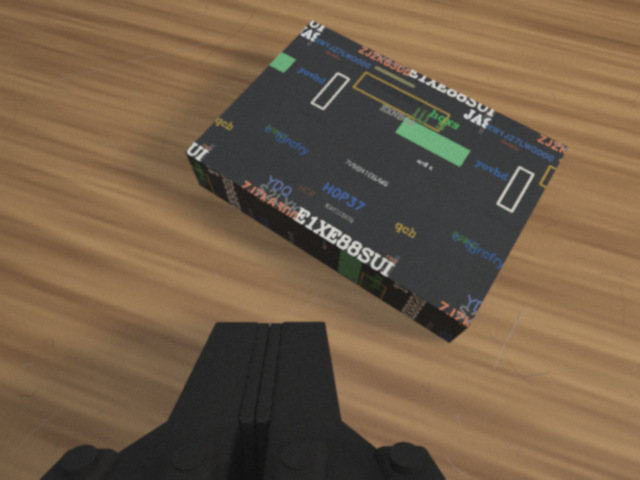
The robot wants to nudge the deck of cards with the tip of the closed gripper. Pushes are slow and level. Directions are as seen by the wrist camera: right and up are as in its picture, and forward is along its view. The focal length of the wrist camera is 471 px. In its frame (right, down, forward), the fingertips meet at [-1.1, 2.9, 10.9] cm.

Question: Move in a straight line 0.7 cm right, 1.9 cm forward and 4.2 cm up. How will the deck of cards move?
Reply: It slides, and turns clockwise by about 10° (seen from above).

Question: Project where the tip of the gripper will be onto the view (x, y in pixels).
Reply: [306, 191]

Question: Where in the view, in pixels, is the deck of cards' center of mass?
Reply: [374, 166]

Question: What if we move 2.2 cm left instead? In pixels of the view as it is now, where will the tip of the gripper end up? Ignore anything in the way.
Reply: [176, 363]
